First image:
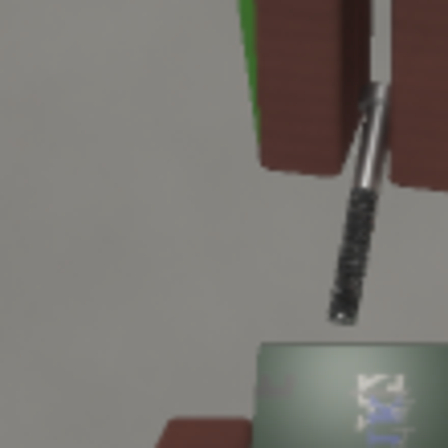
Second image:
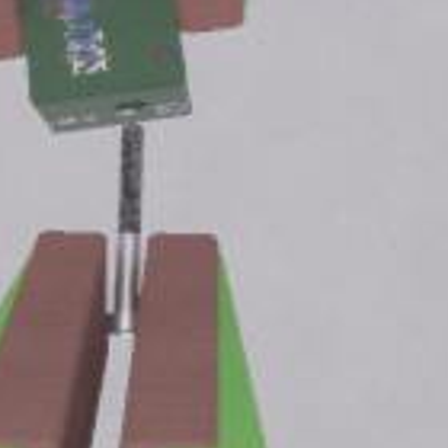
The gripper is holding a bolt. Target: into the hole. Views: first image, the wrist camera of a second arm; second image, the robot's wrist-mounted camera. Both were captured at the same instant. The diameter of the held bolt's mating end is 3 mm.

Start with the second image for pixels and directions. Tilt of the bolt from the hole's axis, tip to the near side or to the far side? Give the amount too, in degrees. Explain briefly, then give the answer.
If it were straight, the bolt would be seen about 77° from end-on
It's seen about 73° from end-on
Its back end leans 77 - 73 = 4° to the near side, so its tip points to the far side
Answer: 4° to the far side
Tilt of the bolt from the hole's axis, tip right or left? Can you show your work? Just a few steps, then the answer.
Tip at (133, 127)
20 mm back along its center line: (126, 297)
If it were straight, that would be at (152, 296)
The difference has a component of 26.1 px left
At about 8.78 px/mm, that's 26.1 / 8.78 = 3.0 mm
Its back end leans asin(3.0 / 20) = 9° that way, so its tip points right
Answer: Right
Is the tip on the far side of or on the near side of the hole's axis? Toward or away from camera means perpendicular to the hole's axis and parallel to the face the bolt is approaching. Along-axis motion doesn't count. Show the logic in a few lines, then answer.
The second image: tip at (133, 127), hole at (131, 105)
The first image: tip at (341, 321), hole at (344, 365)
Let g be the gap along the axis, d the offset away from the second image's camera, and s the offset to the right in the second image
s ≈ 0.0 mm
In the second image it looks 2.6 mm out along the axis: 0.97 g + 0.25 d = 2.6
In the first image it looks 4.1 mm out along the axis: 0.96 g - 0.28 d - 0.04 s = 4.1
Solving: g = 3.4 mm, d = -2.9 mm
Answer: Near side
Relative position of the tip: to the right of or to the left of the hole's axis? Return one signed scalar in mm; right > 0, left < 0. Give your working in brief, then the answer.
Tip at (133, 127), hole at (131, 105)
Gap along the axis ≈ 3.4 mm
Pushed straight in, it lands at (130, 100)
Its miss has a component of 0.2 px left
Scale that way ≈ 8.13 px/mm
Offset = 0.2 / 8.13 = 0.0 mm
Answer: 0.0
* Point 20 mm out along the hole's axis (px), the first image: (351, 173)
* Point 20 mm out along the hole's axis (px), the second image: (149, 269)
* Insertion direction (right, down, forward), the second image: [-0.13, -0.92, 0.36]
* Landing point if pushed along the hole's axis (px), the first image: (340, 356)
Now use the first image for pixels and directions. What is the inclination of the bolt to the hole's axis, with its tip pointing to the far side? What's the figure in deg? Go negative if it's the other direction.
5
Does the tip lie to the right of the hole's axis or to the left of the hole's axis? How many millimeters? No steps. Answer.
0.4 mm left
